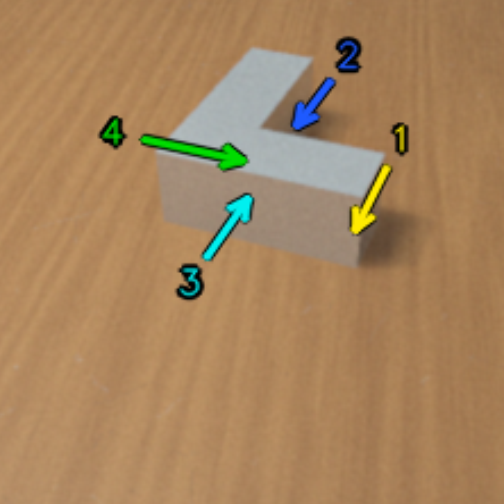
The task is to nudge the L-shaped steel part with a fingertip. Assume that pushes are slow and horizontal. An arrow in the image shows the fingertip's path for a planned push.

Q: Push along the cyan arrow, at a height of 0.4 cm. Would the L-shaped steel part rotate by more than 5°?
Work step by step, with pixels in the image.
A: The push goes from (207, 256) to (247, 198).
In the image, it goes mostly up.
The center of mass is at (263, 155). Projected to the push's height, it's at (264, 179).
The push's line passes through the center of mass.
Pushing up, through the center of mass, slides it with almost no turn.
Answer: No.
